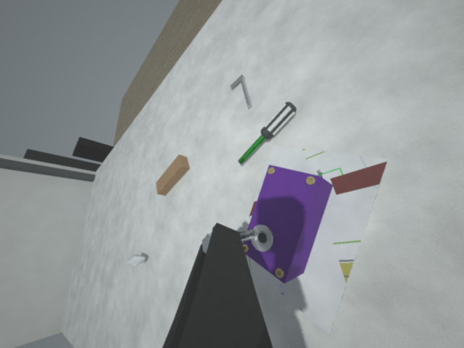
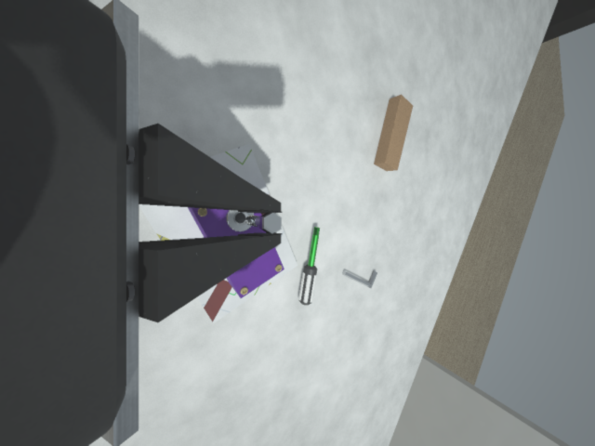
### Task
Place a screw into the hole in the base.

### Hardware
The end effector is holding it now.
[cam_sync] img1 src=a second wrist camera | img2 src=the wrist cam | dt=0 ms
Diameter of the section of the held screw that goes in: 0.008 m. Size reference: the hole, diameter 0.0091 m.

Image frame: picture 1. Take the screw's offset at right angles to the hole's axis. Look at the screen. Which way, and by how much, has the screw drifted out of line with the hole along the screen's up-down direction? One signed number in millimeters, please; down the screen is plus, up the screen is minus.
-3.6 mm

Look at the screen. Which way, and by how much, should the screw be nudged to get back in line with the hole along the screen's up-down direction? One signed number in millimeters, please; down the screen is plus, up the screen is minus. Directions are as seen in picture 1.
+3.6 mm

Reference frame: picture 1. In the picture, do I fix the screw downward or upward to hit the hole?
Fix it downward in the picture.

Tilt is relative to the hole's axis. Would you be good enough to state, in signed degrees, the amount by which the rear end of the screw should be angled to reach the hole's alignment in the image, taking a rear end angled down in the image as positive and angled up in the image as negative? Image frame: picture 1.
-6°

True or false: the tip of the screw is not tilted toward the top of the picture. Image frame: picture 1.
False

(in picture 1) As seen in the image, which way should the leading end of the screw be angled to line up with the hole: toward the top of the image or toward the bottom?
bottom

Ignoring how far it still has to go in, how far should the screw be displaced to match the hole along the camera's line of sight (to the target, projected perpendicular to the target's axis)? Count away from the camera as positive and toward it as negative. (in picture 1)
-1.7 mm

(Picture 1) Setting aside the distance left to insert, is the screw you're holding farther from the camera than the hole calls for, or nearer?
Farther
